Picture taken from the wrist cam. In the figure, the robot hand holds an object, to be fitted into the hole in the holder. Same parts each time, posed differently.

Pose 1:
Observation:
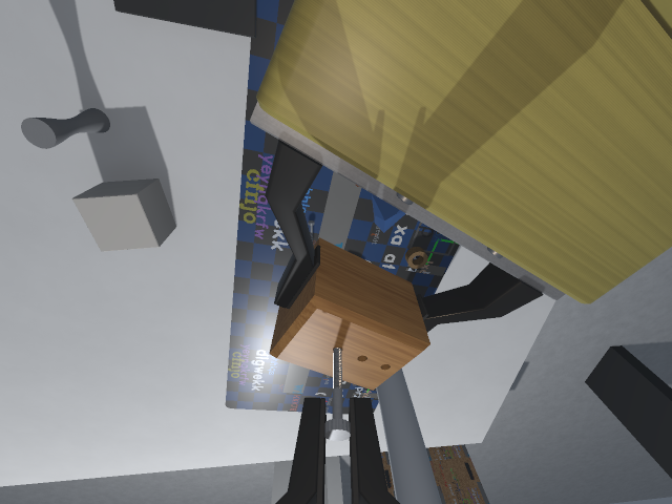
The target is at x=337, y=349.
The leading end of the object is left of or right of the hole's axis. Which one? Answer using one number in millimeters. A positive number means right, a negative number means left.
-0.1

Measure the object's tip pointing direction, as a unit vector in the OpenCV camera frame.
[0.00, -0.58, 0.81]

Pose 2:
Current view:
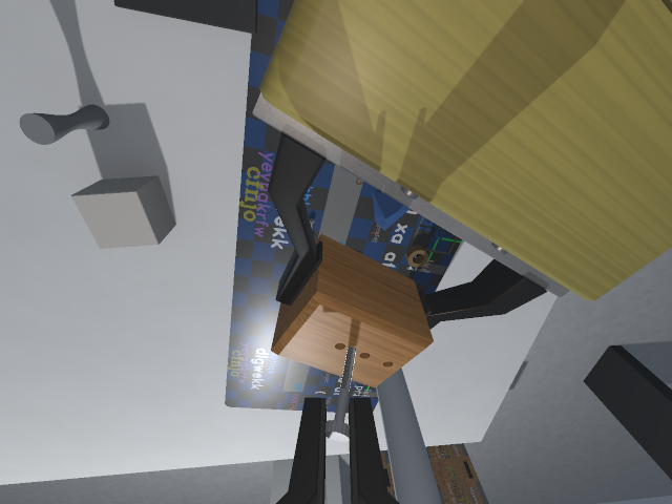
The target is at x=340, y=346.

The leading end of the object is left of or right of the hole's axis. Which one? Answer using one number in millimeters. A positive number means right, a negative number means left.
4.0

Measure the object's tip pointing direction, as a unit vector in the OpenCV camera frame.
[0.20, -0.64, 0.74]

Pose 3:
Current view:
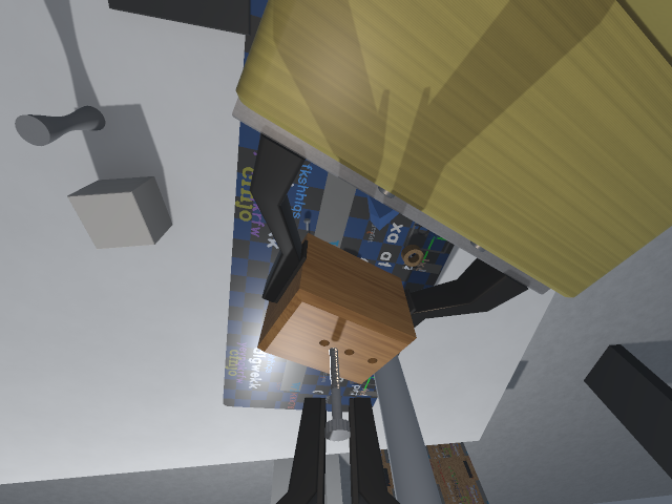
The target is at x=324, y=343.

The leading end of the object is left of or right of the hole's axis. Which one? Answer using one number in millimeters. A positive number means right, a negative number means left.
3.2

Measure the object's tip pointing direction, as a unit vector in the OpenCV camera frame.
[-0.05, -0.59, 0.80]

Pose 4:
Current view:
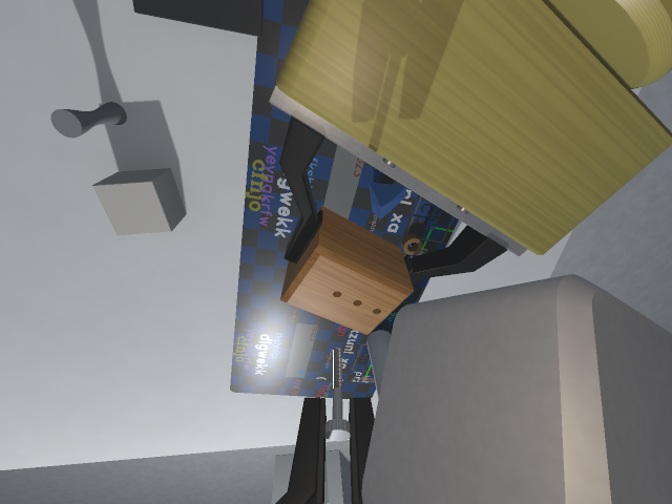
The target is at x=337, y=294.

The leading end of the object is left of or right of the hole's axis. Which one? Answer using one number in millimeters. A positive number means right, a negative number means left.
0.0

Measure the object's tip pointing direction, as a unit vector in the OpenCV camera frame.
[0.00, -0.59, 0.81]

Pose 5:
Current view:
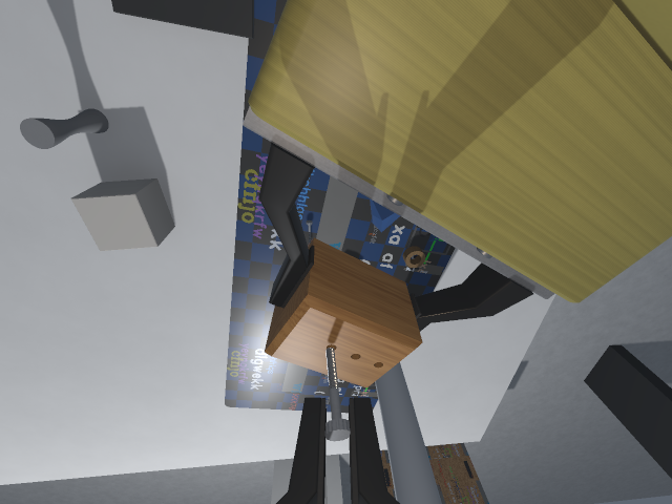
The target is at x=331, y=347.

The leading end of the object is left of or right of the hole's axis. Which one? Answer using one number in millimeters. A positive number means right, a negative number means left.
-0.5

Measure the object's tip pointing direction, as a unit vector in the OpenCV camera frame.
[-0.10, -0.59, 0.80]

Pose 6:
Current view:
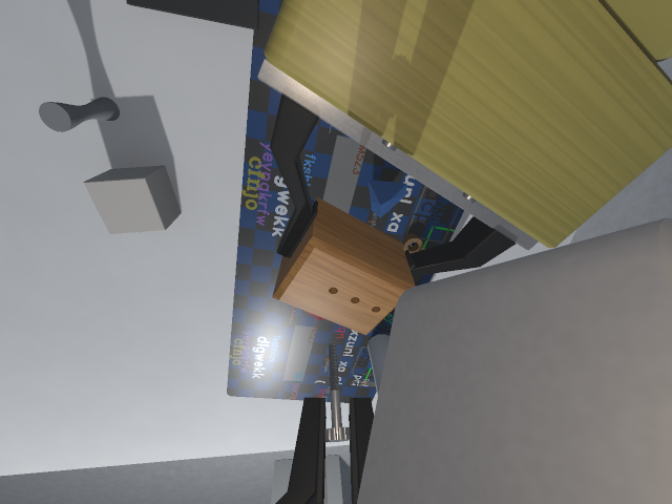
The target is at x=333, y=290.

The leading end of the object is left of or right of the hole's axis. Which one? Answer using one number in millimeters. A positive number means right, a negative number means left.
-0.2

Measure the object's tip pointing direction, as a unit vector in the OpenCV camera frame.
[-0.07, -0.79, 0.61]

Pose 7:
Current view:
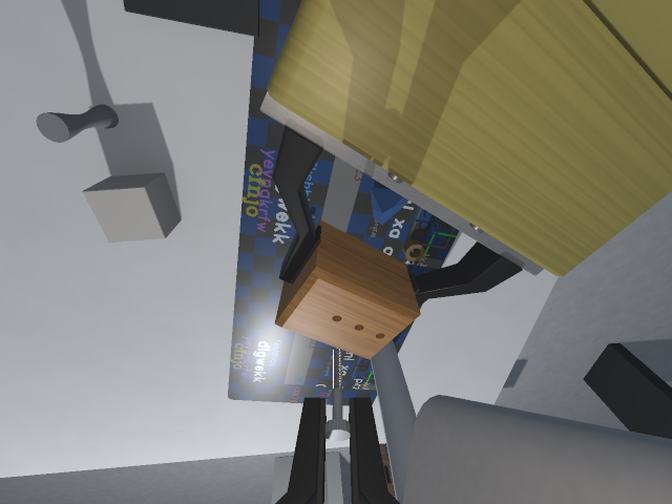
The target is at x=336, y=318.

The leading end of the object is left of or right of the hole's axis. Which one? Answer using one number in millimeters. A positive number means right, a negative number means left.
0.1

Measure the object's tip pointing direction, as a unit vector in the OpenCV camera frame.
[0.00, -0.59, 0.81]

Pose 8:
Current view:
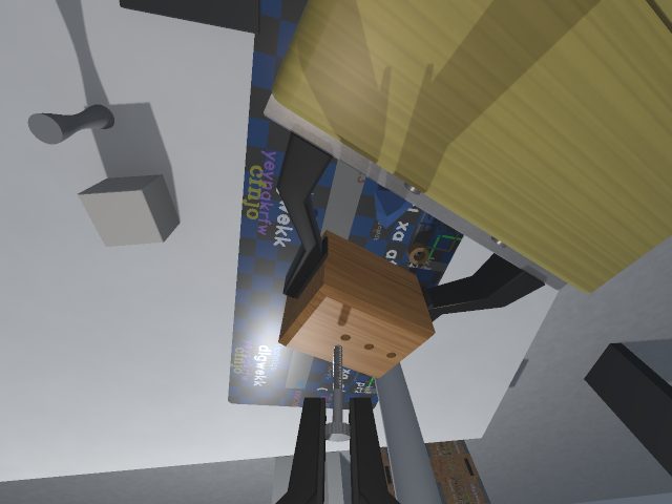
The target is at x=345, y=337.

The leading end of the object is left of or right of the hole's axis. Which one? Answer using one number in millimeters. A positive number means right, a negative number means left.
-2.6

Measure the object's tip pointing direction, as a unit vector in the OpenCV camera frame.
[0.01, -0.67, 0.74]
